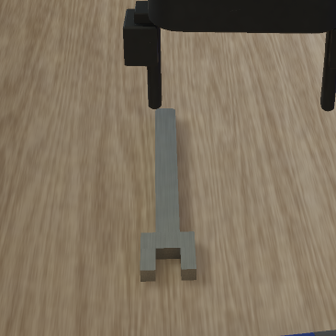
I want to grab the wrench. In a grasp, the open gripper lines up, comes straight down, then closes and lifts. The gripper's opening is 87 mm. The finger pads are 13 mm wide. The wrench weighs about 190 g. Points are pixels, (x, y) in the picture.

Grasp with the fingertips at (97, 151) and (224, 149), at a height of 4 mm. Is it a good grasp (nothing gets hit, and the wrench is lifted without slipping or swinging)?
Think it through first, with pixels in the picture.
Way in: clear.
The fingers overlap it by 4 mm from their tips.
Width at the pads: 13 mm
Once gripped, the pads press on it head-on.
Weight: about 190 g
Center of mass: (166, 191), 48 mm horizontally from the middle of where it's gripped
The pads can hold that.
Answer: Yes.
